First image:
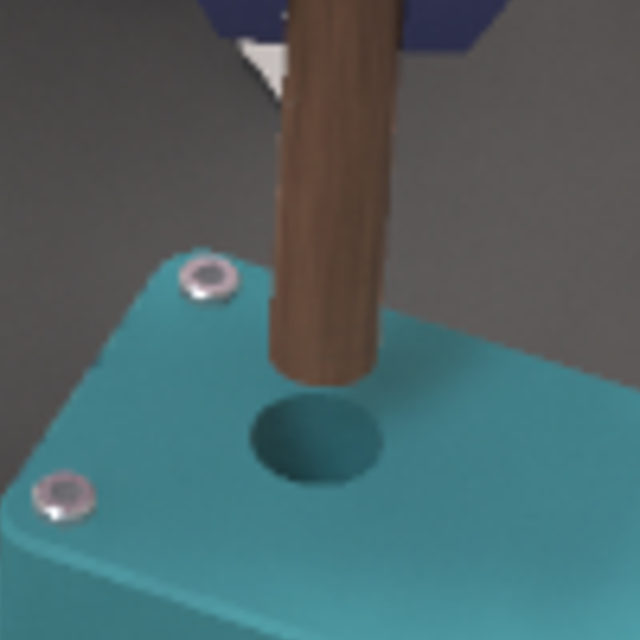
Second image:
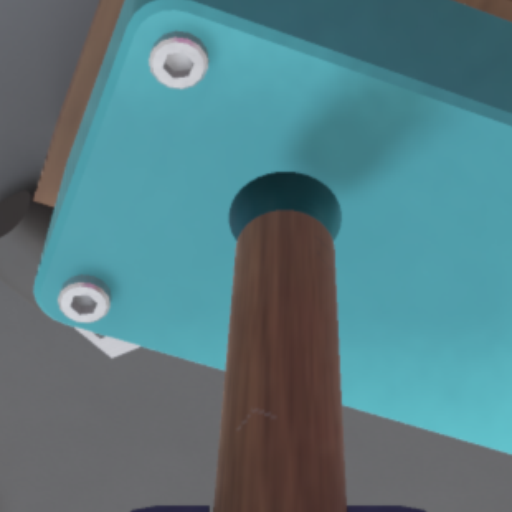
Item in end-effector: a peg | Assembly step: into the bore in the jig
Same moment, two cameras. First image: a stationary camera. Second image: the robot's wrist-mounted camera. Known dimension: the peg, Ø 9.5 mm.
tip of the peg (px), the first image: (322, 352)
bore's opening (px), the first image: (316, 439)
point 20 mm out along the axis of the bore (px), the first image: (332, 270)
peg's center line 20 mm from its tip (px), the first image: (335, 168)
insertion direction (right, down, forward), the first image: [-0.08, 0.72, 0.69]
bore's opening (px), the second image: (285, 218)
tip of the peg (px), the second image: (285, 253)
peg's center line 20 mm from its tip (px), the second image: (282, 388)
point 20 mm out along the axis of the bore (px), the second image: (286, 350)
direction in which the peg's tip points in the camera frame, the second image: [0.02, -0.47, 0.88]
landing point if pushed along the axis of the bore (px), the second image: (284, 202)
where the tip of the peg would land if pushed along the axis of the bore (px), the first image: (316, 423)
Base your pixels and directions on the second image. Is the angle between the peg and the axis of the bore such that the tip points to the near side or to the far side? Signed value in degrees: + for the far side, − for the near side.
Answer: 4
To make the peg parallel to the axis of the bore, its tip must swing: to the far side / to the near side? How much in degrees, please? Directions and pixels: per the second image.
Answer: 4° to the near side
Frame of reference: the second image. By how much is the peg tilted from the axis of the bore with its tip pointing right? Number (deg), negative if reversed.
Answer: 1
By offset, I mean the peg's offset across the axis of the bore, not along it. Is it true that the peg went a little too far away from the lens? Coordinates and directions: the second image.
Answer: No
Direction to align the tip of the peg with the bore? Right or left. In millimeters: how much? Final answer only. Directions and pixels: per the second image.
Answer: 0.0 mm
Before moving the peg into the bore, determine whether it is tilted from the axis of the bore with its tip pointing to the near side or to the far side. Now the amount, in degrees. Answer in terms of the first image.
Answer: 4° to the near side
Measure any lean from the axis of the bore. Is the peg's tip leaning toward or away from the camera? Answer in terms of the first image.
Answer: It's leaning toward the camera.
